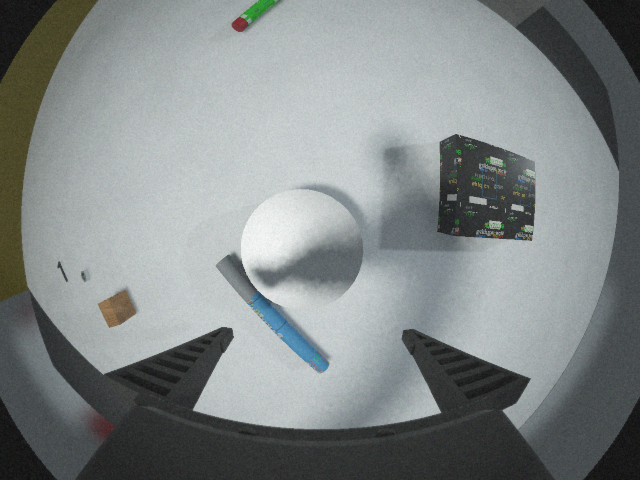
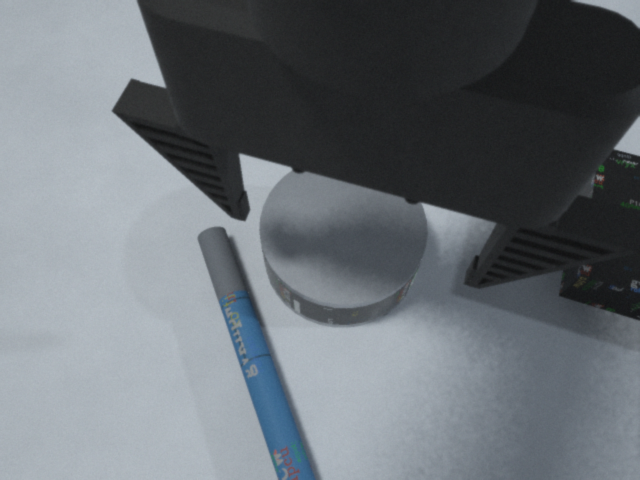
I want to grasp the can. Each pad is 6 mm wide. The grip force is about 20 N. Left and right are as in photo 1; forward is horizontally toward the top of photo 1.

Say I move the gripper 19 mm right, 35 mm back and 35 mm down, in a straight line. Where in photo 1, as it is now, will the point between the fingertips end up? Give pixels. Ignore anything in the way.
(345, 349)

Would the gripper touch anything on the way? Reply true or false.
false

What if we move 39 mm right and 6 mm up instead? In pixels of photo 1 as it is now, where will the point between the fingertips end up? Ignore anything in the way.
(395, 341)

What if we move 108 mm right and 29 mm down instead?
(465, 301)

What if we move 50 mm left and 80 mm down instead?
(260, 283)

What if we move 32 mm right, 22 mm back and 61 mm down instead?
(357, 317)
